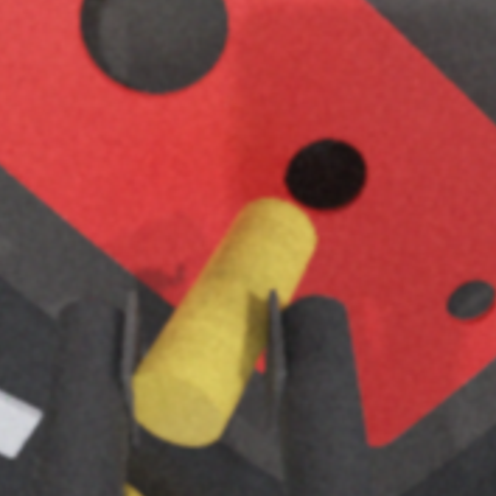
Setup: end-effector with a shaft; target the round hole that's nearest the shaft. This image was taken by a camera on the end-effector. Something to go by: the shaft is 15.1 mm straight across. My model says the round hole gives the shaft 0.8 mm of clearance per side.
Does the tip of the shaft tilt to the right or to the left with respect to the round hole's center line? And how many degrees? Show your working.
Tip at (274, 233)
30 mm back along its center line: (214, 341)
If it were straight, that would be at (284, 324)
The difference has a component of 74.6 px to the left
At about 6.57 px/mm, that's 74.6 / 6.57 = 11.4 mm
Its tail end leans asin(11.4 / 30) = 22° that way, so its tip points to the right
Final answer: 22° right
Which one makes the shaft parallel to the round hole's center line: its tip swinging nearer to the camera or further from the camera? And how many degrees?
5° further
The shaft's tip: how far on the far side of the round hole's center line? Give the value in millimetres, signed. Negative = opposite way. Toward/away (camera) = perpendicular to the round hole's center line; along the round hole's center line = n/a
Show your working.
Tip at (274, 233), round hole at (326, 177)
Gap along the axis ≈ 12.3 mm
Pushed straight in, it lands at (271, 204)
Its miss has a component of 15.4 px further from the camera
Scale that way ≈ 4.61 px/mm
Offset = 15.4 / 4.61 = 3.3 mm
Final answer: 3.3
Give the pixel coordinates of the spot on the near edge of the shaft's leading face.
(266, 199)
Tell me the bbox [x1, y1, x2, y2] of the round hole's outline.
[283, 137, 368, 215]
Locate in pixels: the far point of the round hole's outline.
(333, 214)
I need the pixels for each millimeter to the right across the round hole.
5.2
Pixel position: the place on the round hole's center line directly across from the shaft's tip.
(333, 205)
